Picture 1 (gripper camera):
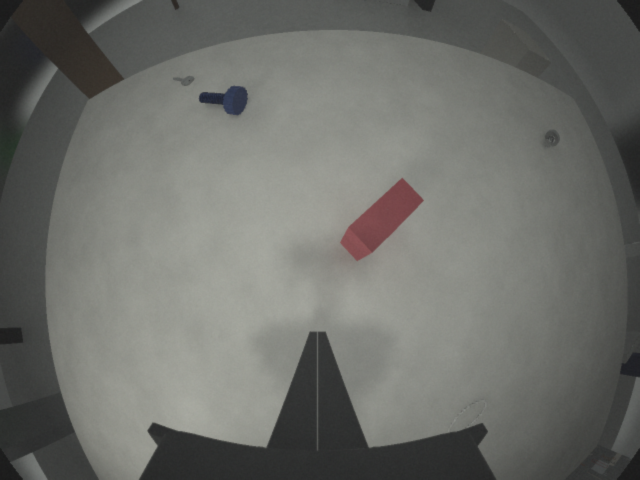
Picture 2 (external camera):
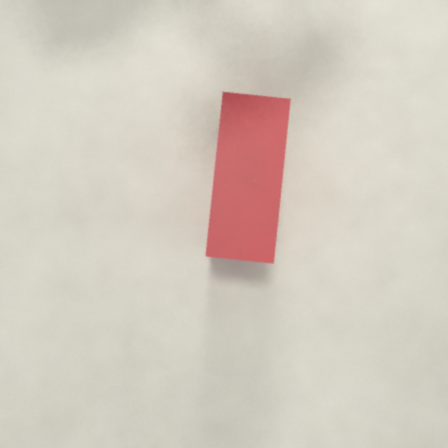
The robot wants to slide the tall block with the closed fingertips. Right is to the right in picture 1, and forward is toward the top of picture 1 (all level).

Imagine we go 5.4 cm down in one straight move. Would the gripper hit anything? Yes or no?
No
